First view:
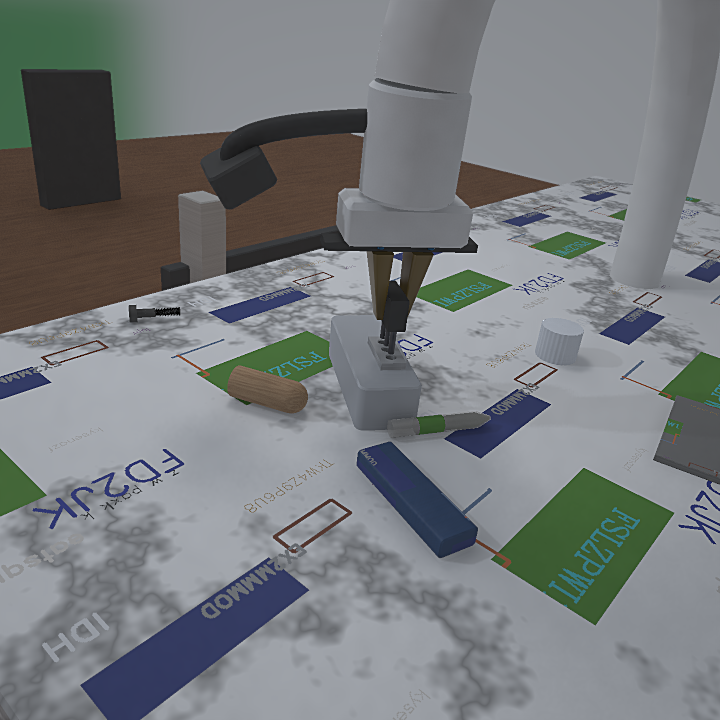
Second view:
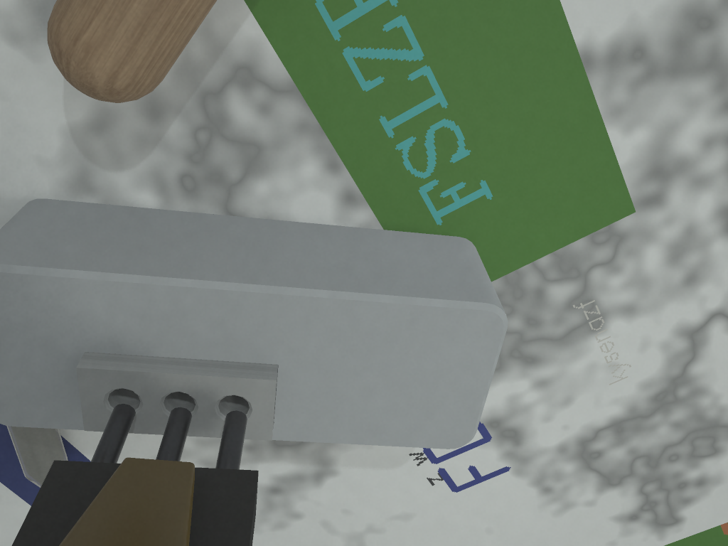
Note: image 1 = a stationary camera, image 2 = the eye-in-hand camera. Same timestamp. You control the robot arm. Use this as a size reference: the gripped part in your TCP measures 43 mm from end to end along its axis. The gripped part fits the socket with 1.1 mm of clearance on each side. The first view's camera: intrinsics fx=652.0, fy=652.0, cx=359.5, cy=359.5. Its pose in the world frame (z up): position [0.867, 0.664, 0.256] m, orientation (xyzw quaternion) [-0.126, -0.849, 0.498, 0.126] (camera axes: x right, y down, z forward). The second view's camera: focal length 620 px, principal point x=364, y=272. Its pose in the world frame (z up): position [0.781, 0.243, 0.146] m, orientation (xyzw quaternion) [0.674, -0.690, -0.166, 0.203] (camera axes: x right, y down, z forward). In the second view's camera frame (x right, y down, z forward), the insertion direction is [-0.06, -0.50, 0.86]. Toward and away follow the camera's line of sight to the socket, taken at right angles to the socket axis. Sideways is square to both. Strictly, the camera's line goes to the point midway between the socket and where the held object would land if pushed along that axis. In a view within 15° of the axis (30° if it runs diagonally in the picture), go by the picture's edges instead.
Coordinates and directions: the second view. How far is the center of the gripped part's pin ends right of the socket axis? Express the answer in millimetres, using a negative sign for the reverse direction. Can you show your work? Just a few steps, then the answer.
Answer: Tip at x=181, y=415, socket at x=178, y=405
Gap along the axis ≈ 2.9 mm
Pushed straight in, it lands at x=183, y=406
Its miss has a component of 4.5 px right
Scale that way ≈ 4.6 px/mm
Offset = 4.5 / 4.6 = 1.0 mm
Answer: 1.0
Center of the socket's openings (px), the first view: x=386, y=349
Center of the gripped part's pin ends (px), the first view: x=386, y=345
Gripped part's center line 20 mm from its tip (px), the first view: x=389, y=320
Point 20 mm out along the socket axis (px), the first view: x=389, y=324
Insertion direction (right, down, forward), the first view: [-0.09, 0.88, 0.47]
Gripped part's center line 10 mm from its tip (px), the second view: x=171, y=449
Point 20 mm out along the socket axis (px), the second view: x=158, y=476
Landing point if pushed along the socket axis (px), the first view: x=386, y=348
